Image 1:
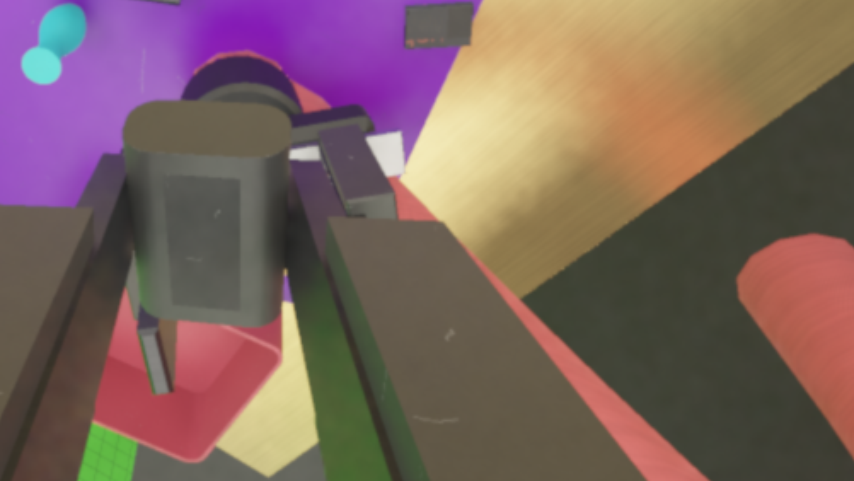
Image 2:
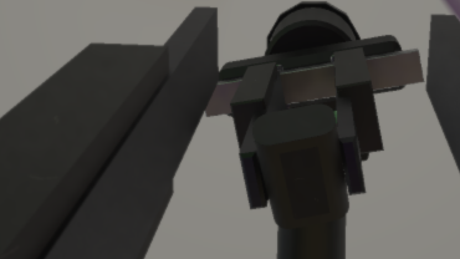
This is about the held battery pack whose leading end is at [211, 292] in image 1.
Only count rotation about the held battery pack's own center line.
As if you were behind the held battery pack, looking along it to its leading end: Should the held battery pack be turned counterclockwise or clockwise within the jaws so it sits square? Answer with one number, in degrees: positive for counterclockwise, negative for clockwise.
+6
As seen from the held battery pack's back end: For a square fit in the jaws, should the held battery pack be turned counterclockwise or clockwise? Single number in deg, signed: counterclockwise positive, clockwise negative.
+6
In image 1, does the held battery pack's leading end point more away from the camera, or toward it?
Away
